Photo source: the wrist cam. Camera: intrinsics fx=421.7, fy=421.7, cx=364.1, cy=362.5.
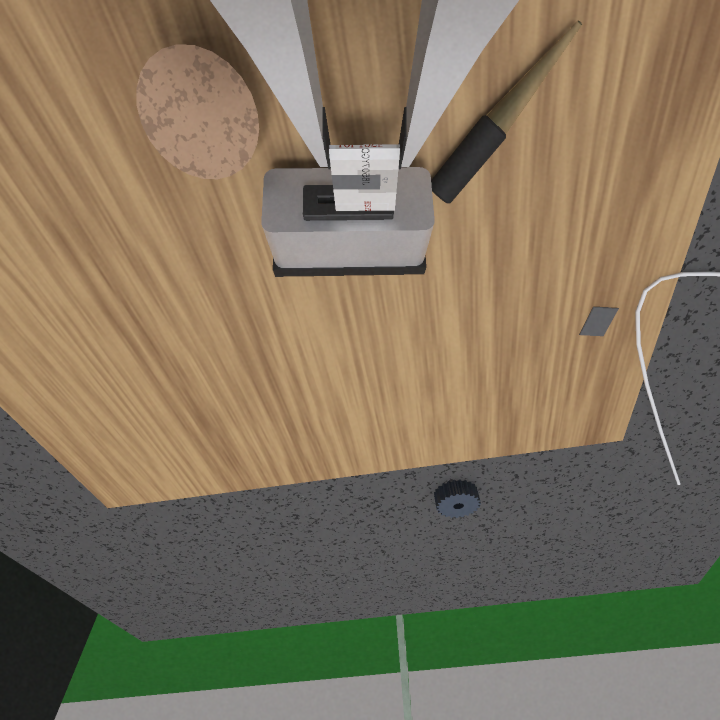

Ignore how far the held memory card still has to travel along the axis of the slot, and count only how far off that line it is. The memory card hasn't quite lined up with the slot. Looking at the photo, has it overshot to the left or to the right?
It has overshot to the right.

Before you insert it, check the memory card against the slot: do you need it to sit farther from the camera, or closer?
Farther

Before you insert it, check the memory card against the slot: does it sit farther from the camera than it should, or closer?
Closer

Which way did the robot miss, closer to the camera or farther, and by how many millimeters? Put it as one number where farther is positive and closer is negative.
-4.9 mm

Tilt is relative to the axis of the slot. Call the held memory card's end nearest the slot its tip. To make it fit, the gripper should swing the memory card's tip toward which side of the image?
Left

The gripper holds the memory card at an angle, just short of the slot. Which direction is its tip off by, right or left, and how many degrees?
Right, 2 degrees
